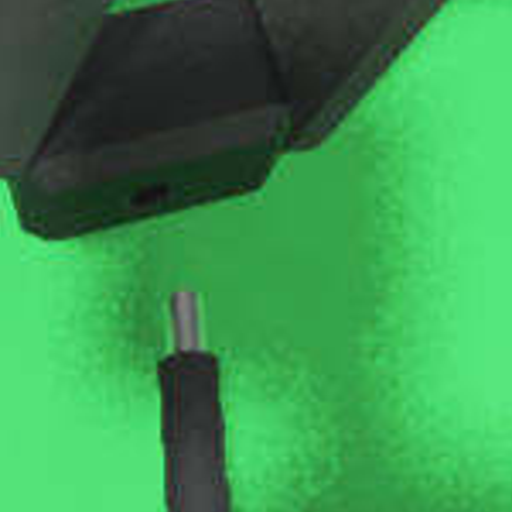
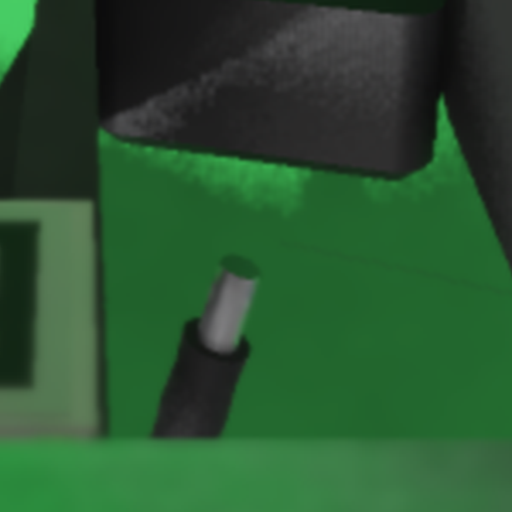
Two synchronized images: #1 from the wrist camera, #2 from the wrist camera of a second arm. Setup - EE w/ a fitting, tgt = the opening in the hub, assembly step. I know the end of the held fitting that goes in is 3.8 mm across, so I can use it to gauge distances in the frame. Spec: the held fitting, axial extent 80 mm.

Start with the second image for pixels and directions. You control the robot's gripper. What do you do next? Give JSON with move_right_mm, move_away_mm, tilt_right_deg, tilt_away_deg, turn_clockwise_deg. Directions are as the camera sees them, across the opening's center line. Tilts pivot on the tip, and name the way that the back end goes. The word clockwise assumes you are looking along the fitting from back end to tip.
{"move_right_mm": 0.9, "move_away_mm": 2.5, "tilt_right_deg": 15, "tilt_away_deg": 6, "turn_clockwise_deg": 0}
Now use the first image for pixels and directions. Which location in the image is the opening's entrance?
[149, 196]
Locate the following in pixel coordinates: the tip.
[183, 300]
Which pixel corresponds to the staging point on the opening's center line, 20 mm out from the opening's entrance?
[206, 373]
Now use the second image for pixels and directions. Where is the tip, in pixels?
[240, 266]
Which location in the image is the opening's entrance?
[255, 122]
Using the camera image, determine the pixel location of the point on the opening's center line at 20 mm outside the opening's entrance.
[249, 316]
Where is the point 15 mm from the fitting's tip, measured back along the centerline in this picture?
[192, 411]
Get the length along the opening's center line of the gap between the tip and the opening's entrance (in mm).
13 mm
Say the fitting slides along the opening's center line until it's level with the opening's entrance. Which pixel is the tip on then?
[244, 137]
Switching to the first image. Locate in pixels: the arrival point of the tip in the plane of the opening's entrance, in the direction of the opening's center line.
[146, 185]
